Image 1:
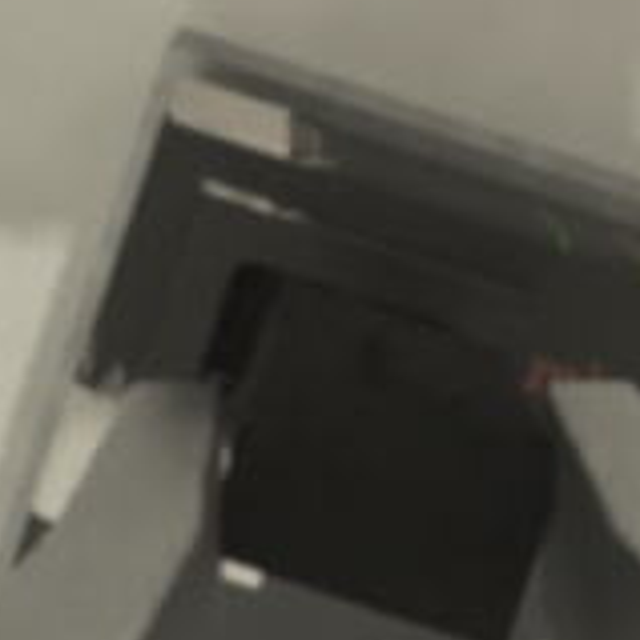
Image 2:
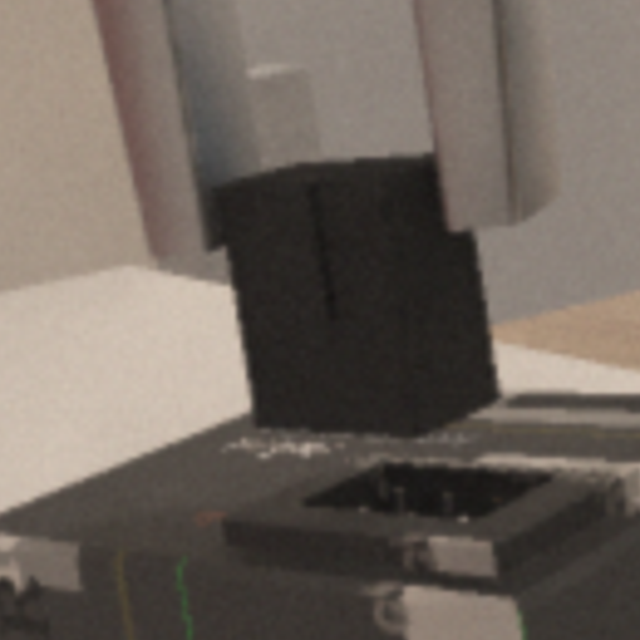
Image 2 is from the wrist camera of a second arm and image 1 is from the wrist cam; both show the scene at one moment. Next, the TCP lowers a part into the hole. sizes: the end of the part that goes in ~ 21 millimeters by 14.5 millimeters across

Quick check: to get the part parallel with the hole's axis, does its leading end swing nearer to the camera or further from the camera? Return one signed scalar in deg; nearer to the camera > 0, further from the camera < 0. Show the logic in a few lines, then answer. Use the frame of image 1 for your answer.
If it were straight, the part would be seen about 18° from end-on
It's seen about 18° from end-on
Its back end leans 18 - 18 = 0°
So: 0
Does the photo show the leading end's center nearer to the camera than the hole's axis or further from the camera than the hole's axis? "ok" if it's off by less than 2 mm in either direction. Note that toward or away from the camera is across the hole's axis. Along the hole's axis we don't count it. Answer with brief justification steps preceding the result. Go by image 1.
Image 1: leading end at [369, 392], hole at [324, 372]
Image 2: leading end at [376, 414], hole at [426, 489]
Let g be the gap along the axis, d the offset away from image 1's camera, and s the offset to the right in image 1
s ≈ 3.7 mm
In image 1 it looks 2.0 mm out along the axis: 0.29 g + 0.96 d - 0.04 s = 2.0
In image 2 it looks 7.7 mm out along the axis: 0.96 g + 0.26 d + 0.06 s = 7.7
Solving: g = 7.8 mm, d = -0.1 mm
So: ok
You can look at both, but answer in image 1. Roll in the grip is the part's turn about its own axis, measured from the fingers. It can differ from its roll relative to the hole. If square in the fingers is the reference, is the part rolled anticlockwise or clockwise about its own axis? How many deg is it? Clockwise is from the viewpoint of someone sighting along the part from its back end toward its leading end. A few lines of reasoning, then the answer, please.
Across its leading end, its midline runs from [253, 354] to [485, 431]
Square in the fingers, that would run from [247, 392] to [491, 392]
So it's rolled about 19° clockwise
So: clockwise, 19 deg
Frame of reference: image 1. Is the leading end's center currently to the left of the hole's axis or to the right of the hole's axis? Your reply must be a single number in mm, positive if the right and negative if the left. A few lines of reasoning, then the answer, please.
Leading end at [369, 392], hole at [324, 372]
Gap along the axis ≈ 7.9 mm
Pushed straight in, it lands at [364, 365]
Its miss has a component of 40.8 px to the right
Scale that way ≈ 11.02 px/mm
Offset = 40.8 / 11.02 = 3.7 mm
So: +3.7
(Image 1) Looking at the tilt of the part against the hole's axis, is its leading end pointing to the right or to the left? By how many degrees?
0 deg
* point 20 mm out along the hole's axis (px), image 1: [331, 449]
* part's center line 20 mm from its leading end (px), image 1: [383, 478]
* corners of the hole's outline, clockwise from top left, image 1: [237, 255], [464, 331], [411, 489], [184, 414]
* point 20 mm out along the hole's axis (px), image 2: [393, 290]
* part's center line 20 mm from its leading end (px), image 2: [344, 215]
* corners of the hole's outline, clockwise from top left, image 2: [292, 504], [384, 461], [564, 474], [475, 521]
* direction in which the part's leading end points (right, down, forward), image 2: [0.16, 0.99, 0.03]
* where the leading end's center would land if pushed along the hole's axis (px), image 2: [389, 492]
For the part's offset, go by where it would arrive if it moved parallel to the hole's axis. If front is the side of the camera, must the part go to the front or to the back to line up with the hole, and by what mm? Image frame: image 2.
To the front, 0.7 mm.
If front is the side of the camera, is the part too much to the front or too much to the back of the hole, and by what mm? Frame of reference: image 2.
Too much to the back, 0.7 mm.
